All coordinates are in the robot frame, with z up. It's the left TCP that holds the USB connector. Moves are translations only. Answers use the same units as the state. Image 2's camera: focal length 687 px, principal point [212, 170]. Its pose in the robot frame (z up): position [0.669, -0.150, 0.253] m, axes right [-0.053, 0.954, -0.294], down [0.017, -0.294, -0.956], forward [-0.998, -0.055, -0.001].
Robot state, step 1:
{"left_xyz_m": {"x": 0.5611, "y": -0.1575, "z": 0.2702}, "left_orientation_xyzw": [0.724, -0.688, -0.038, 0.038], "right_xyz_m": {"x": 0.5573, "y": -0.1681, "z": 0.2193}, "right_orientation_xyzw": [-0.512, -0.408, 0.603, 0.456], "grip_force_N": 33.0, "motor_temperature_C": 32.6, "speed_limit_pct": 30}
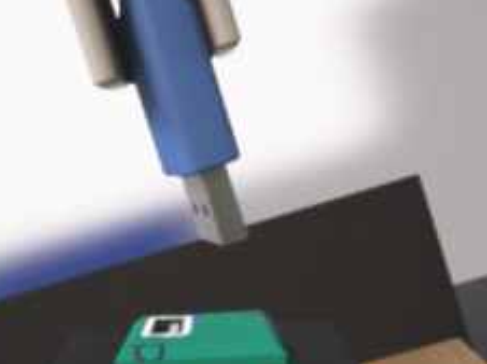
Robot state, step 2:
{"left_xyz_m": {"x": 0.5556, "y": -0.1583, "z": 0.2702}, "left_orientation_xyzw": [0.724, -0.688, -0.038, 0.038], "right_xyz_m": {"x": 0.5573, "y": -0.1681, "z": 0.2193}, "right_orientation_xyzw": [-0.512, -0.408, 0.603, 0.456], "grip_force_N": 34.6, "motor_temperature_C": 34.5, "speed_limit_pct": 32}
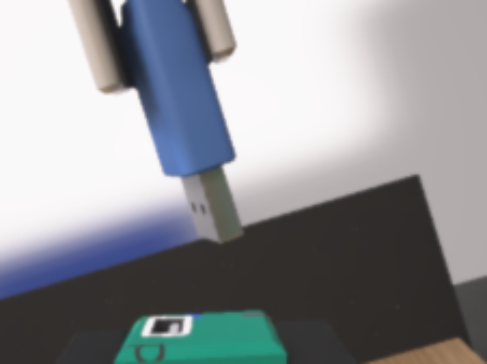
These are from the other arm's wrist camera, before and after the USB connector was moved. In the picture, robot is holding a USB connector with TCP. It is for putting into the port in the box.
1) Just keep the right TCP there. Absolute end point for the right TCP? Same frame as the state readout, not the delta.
{"x": 0.5573, "y": -0.1681, "z": 0.2193}
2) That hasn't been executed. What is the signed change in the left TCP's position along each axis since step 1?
{"x": -0.0055, "y": -0.0008, "z": 0.0000}
